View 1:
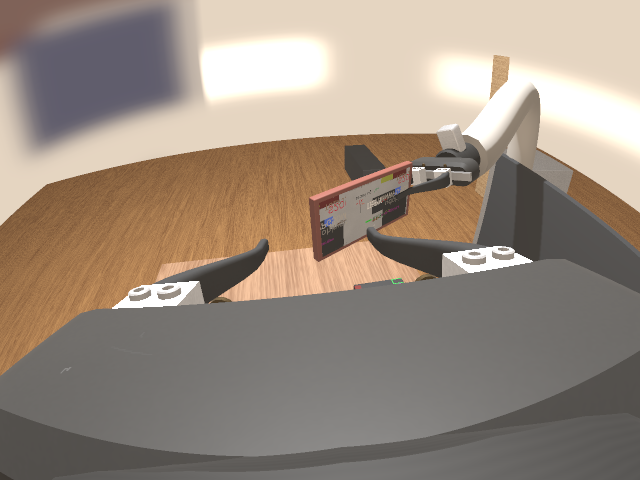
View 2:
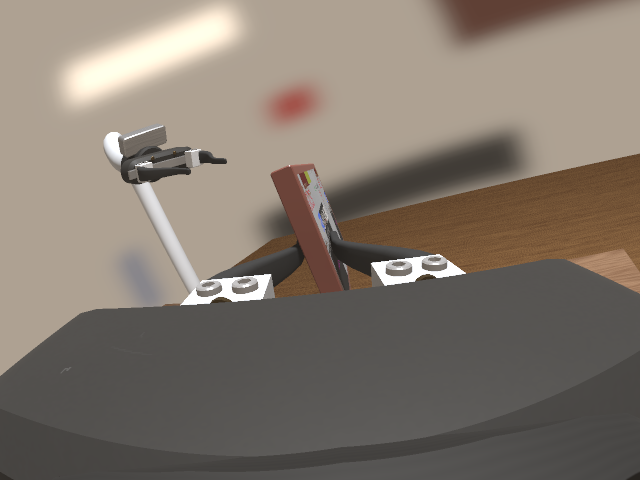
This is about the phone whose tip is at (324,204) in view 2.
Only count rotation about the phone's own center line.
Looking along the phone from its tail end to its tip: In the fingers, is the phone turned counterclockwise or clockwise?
counterclockwise

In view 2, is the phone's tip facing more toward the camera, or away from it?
away

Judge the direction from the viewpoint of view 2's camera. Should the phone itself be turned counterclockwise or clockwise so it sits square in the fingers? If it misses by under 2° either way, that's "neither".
clockwise

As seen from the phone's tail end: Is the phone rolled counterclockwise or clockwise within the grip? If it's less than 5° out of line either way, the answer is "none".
counterclockwise
